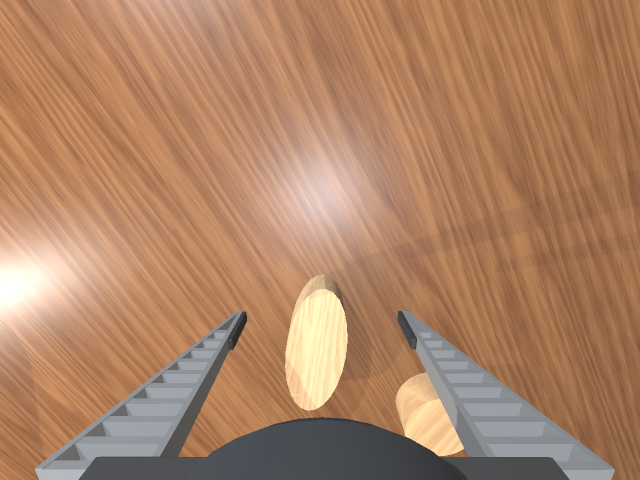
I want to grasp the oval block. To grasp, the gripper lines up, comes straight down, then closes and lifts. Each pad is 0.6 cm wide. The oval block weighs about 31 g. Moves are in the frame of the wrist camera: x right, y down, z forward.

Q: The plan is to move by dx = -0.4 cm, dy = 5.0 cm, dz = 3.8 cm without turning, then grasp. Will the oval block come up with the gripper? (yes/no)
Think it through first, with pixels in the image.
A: Open fingertips: [256, 373] and [375, 373]
Their height above the table: 0.7 cm
Way in: clear.
The fingers overlap it by 1.4 cm from their tips.
Width at the pads: 2.8 cm
Once gripped, the pads press on it about 20° from head-on.
Weight: about 31 g
Center of mass: [316, 342], 2.7 cm horizontally from the middle of where it's gripped
The pads can hold that.
Answer: yes
